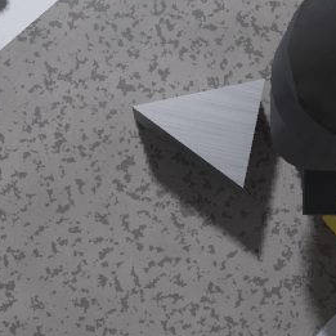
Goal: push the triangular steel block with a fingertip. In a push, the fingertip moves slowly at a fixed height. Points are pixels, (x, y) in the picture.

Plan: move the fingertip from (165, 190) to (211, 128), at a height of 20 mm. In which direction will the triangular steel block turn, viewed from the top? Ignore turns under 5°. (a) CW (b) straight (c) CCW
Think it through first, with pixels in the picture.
In the picture, it goes mostly up.
The center of mass is at (211, 129).
The push's line passes through the center of mass.
Pushing up, through the center of mass, slides it with almost no turn.
Answer: b
